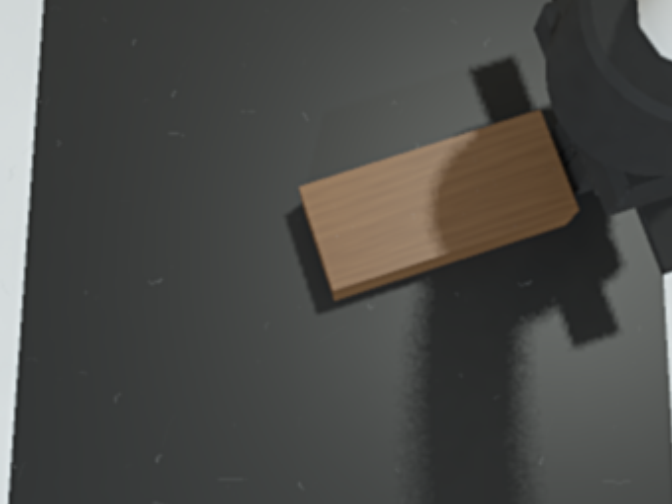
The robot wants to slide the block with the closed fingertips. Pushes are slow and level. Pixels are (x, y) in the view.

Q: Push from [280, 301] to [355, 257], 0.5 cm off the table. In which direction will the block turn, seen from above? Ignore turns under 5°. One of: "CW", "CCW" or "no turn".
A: no turn
